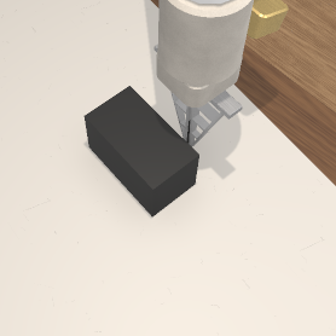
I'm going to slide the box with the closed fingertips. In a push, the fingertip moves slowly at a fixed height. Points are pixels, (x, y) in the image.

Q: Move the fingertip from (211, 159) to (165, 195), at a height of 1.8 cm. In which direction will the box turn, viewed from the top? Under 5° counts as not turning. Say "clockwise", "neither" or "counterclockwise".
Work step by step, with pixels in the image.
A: In the image, it goes mostly left.
The center of mass is at (141, 150). Projected to the push's height, it's at (141, 155).
The push's line passes below the center of mass.
Pushing left, below the center of mass, turns it clockwise.
Answer: clockwise
